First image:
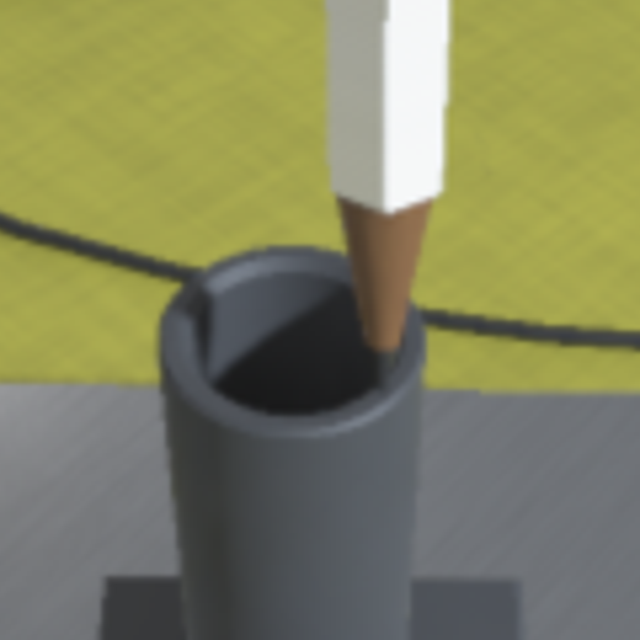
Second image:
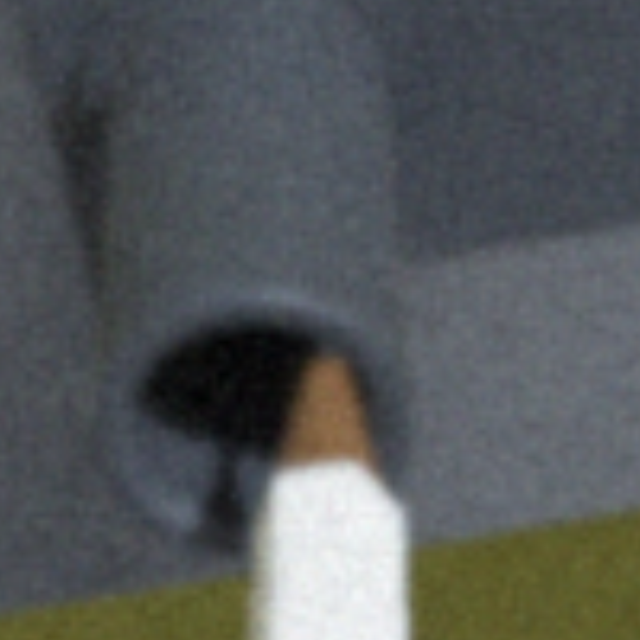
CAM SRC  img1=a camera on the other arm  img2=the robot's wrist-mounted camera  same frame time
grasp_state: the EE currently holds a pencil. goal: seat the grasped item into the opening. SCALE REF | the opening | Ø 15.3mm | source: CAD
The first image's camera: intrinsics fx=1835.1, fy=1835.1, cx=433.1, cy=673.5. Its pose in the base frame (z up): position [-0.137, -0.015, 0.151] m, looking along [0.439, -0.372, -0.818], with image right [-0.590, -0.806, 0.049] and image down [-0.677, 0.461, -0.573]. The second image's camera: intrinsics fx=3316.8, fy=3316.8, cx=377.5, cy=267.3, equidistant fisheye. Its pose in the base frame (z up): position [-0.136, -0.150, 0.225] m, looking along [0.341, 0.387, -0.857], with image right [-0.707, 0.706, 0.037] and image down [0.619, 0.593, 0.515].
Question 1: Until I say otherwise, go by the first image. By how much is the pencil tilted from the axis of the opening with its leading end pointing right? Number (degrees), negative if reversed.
1

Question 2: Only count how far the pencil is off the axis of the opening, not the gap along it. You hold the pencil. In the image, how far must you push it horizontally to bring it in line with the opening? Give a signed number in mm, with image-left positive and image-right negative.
+6.7 mm

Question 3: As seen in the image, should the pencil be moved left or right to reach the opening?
Left

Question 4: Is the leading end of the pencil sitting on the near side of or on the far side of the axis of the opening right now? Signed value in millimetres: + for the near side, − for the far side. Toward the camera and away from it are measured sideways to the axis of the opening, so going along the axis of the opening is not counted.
6.0

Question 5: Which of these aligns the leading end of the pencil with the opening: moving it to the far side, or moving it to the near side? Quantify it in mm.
Far side, 6.0 mm

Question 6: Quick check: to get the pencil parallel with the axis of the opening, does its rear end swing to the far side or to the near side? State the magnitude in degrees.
Near side, 2°

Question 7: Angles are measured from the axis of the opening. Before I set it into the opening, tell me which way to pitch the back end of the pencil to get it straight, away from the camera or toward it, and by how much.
Toward the camera by 2°

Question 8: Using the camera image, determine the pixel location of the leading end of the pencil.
[381, 387]

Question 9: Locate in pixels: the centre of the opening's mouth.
[292, 333]

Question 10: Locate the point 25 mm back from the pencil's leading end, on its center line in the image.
[385, 98]

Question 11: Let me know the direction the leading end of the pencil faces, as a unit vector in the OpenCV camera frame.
[-0.03, 0.59, 0.80]

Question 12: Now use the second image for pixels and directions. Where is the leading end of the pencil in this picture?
[326, 332]

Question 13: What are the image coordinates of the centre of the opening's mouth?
[252, 432]

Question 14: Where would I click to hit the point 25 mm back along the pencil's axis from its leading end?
[327, 582]

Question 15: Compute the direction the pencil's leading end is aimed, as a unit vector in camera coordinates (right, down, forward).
[-0.01, -0.53, 0.85]

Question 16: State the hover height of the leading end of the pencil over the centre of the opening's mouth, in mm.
0.6 mm

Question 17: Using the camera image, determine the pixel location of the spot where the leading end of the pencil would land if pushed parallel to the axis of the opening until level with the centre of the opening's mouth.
[326, 327]

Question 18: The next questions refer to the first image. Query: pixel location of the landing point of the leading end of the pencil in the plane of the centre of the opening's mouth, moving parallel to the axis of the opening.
[381, 393]
